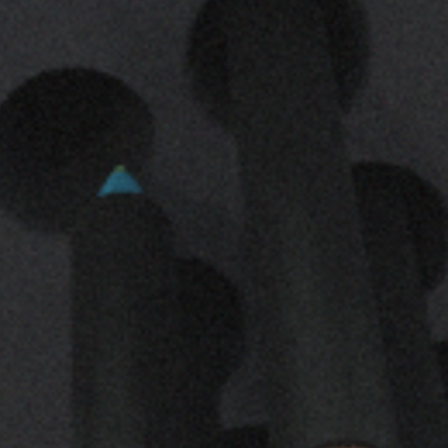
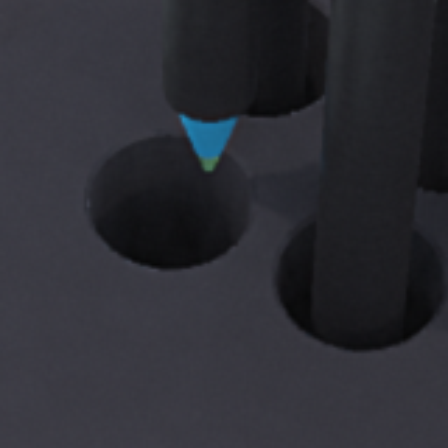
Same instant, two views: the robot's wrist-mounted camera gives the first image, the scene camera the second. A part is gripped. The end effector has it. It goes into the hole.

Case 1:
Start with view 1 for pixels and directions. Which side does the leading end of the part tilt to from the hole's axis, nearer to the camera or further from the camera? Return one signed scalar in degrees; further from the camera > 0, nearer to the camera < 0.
0.0
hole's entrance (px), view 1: [72, 155]
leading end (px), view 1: [120, 169]
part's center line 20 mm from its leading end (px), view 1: [123, 276]
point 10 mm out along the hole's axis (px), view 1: [73, 206]
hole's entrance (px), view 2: [170, 198]
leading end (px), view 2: [208, 167]
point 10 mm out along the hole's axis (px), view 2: [171, 138]
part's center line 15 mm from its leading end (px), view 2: [210, 73]
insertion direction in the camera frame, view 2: [0.06, 0.56, 0.83]
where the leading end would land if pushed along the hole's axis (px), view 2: [208, 179]
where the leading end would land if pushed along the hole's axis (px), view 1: [119, 159]
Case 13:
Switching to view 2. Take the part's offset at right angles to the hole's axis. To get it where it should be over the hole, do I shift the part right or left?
left
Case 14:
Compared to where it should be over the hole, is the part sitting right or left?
right
